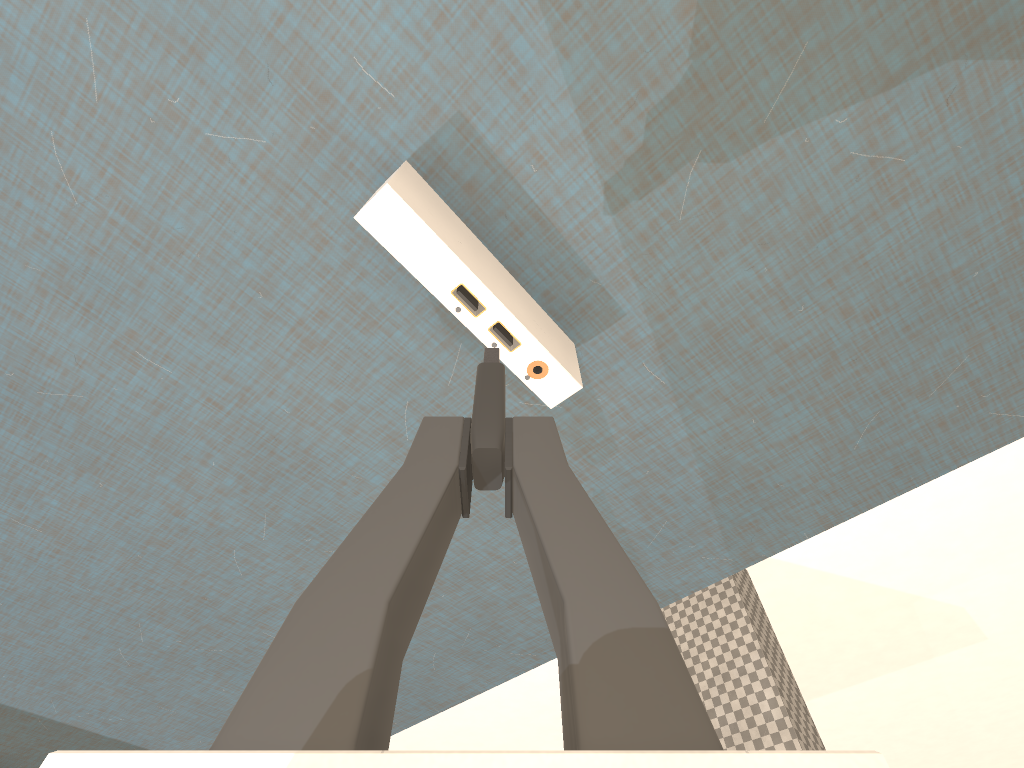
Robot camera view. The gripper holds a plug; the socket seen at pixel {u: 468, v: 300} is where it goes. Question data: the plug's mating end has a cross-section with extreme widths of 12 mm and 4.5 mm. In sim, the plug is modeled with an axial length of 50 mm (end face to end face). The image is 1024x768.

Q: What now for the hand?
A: Tilt the plug's tail end 5 degrees away from the camera, pivoting on its tip. Twist it 41 degrees counterclockwise, as seen from its tail end. Shift the plug 9.9 mm left and 4.4 mm towards the camera. Then slide it straight in.
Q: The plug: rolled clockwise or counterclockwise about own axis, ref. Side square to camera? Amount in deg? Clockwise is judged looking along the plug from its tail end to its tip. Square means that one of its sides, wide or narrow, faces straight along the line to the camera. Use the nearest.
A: counterclockwise, 3 degrees
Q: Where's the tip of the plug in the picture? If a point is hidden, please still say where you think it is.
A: x=492, y=365
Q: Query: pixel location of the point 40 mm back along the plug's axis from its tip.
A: x=488, y=443
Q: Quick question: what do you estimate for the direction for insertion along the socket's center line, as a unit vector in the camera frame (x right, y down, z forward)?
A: [0.00, -0.57, 0.82]
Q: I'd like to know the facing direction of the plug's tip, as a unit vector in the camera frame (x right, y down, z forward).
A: [-0.01, -0.49, 0.87]
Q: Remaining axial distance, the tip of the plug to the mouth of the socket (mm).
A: 33.6 mm
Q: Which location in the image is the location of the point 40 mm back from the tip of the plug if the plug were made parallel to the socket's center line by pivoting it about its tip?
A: x=487, y=455
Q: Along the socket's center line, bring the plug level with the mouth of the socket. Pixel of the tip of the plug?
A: x=495, y=315
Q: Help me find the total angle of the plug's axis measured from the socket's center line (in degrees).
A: 5 degrees
